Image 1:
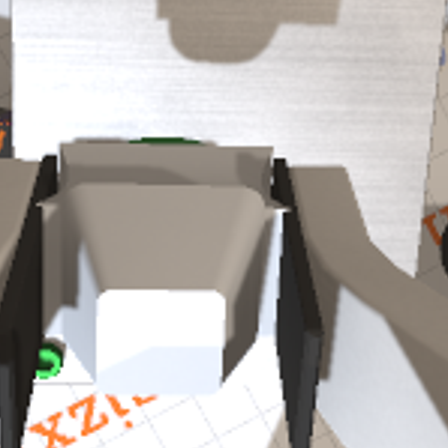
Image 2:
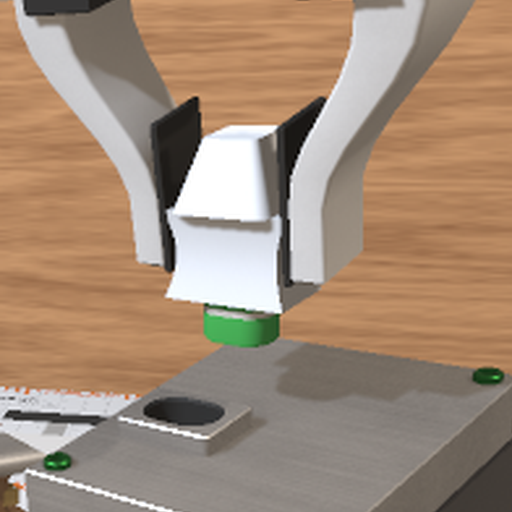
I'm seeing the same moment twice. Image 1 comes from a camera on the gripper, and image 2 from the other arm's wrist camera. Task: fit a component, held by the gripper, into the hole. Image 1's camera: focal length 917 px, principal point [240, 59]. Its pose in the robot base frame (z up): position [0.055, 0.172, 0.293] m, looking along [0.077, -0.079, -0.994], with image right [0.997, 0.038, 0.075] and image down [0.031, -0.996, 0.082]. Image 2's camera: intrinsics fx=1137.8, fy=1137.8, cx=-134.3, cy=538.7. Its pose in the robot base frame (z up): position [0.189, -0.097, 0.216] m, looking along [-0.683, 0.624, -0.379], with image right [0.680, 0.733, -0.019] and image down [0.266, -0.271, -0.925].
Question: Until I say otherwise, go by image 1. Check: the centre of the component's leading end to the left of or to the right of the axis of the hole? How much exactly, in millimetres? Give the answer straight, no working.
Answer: 4.9 mm right
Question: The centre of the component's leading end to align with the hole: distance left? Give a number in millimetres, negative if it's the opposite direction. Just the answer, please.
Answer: 4.9
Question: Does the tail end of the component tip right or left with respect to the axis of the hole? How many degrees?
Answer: 0.0 degrees
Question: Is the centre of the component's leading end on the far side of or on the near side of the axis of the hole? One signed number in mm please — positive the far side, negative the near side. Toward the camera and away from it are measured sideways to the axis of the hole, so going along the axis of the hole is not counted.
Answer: -15.8
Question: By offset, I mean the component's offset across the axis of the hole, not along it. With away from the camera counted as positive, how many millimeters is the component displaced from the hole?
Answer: -15.8 mm
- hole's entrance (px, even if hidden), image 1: [130, 227]
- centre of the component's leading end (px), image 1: [165, 173]
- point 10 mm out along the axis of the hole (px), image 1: [127, 255]
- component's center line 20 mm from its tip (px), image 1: [163, 232]
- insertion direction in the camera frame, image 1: [-0.07, -0.26, 0.96]
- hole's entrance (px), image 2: [183, 411]
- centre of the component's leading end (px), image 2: [241, 336]
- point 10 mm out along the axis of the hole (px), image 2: [182, 371]
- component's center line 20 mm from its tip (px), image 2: [242, 251]
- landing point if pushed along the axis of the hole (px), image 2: [240, 391]
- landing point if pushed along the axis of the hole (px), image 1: [166, 141]
